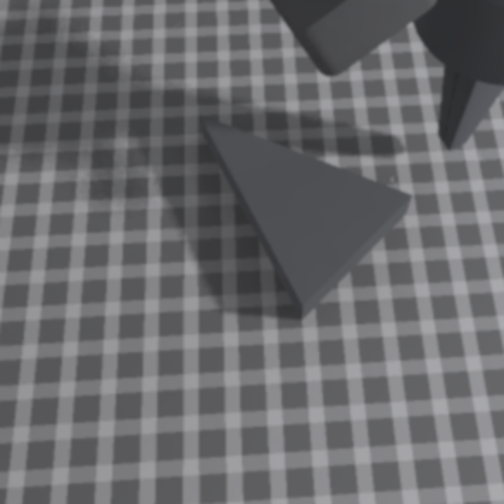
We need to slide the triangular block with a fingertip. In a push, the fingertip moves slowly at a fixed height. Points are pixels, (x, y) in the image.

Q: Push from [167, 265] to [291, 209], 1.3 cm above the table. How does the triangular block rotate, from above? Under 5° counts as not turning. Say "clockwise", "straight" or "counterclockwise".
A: straight
